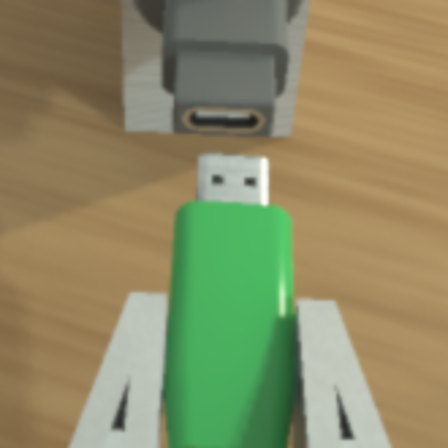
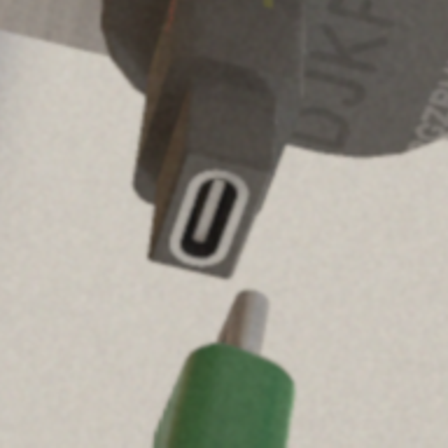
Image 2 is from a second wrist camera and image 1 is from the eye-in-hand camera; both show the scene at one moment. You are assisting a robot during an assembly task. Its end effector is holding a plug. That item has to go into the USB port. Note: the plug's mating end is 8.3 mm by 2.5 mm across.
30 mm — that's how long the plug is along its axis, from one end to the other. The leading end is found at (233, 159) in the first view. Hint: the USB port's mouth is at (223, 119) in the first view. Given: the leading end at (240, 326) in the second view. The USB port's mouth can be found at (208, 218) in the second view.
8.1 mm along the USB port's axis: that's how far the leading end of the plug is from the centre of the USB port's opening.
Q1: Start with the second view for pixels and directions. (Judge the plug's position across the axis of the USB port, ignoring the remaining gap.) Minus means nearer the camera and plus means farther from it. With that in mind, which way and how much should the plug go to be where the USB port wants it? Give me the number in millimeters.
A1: -1.7 mm
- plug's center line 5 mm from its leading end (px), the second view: (229, 383)
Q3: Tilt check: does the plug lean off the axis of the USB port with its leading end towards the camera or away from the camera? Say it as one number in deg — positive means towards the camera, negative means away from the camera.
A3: -2
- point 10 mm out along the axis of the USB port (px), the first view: (222, 190)
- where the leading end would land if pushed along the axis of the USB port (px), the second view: (246, 238)
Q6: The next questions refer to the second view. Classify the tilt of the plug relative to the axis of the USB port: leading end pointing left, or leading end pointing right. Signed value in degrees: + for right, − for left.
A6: 6
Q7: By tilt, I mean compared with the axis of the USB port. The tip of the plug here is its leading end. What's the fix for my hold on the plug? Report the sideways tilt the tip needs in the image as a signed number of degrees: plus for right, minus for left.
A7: -6°
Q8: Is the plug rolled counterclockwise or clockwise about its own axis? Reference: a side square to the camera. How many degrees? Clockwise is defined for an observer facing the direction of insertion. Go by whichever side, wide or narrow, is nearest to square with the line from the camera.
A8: clockwise, 9°
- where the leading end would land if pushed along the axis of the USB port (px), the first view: (233, 103)
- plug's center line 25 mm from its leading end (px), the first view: (228, 400)
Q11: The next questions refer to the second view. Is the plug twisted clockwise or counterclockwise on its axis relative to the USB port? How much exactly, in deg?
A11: clockwise, 2°
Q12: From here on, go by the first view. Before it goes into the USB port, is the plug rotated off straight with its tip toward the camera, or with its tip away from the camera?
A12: It's rotated with its tip toward the camera.
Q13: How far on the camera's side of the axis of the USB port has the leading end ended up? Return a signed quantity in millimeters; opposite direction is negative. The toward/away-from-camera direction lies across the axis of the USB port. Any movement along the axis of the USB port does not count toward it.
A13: 3.2
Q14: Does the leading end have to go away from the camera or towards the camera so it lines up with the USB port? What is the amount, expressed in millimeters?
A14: away, 3.2 mm
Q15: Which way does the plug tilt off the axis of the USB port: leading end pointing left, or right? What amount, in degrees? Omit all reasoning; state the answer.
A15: right, 1°
